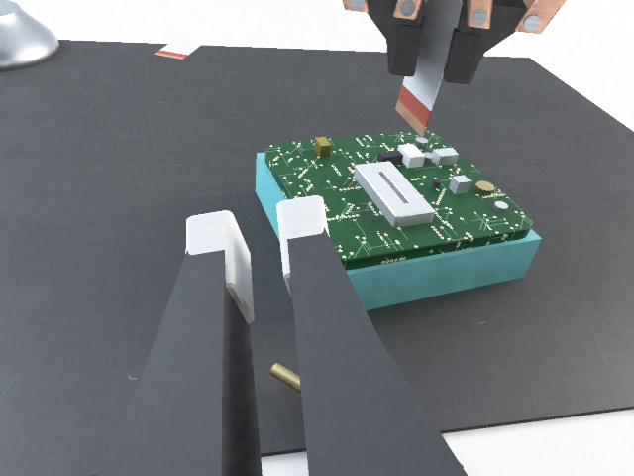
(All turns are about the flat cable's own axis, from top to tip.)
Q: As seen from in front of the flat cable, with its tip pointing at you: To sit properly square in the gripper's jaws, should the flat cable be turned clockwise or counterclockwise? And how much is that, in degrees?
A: counterclockwise, 30°

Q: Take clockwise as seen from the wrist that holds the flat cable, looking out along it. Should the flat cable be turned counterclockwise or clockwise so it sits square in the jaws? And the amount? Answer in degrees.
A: clockwise, 30°

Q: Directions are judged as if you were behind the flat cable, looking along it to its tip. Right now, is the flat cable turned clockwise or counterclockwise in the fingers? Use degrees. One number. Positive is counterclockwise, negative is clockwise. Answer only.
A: 30

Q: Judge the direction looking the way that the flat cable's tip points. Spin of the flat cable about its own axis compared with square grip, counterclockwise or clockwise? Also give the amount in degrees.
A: counterclockwise, 30°
